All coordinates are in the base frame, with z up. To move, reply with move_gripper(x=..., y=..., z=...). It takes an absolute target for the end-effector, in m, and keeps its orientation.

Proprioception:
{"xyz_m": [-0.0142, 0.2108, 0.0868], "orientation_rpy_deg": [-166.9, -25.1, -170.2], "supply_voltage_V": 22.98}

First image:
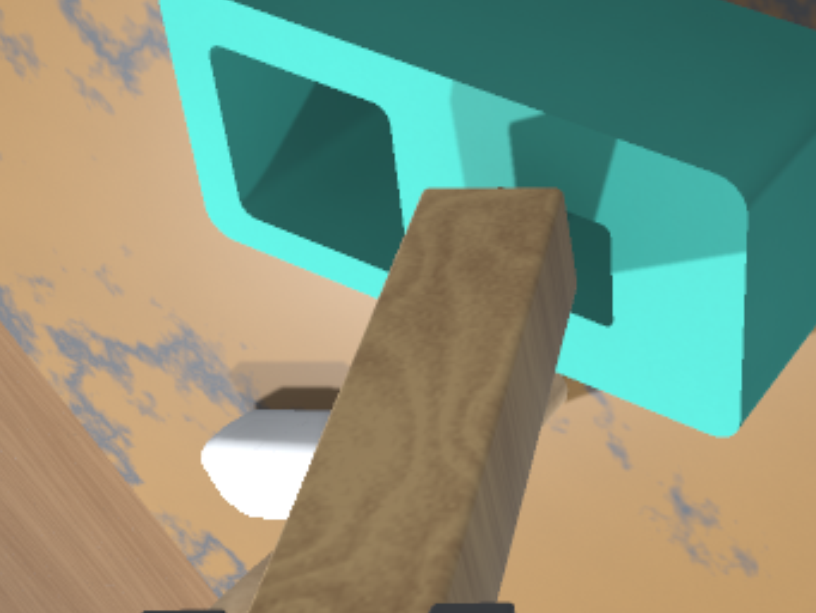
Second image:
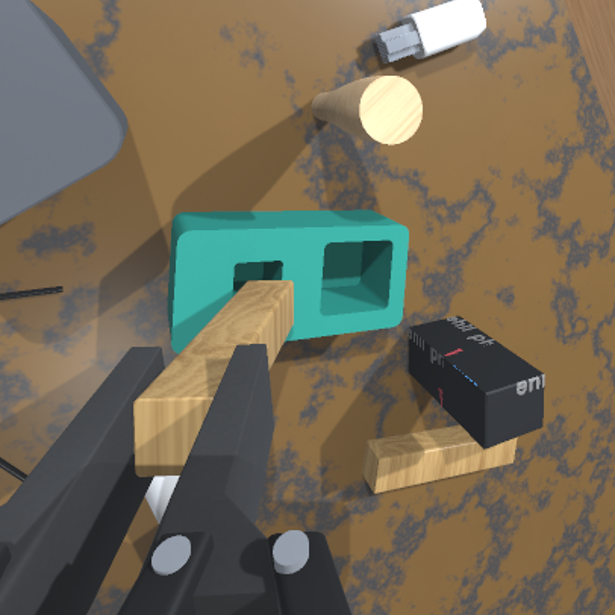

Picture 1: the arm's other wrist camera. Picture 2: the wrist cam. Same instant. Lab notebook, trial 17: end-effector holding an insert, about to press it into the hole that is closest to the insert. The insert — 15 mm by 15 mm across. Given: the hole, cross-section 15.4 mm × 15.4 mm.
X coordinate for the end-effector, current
-0.0142 m
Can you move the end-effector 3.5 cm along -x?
move_gripper(x=-0.0492, y=0.2108, z=0.0868)
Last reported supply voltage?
22.98 V
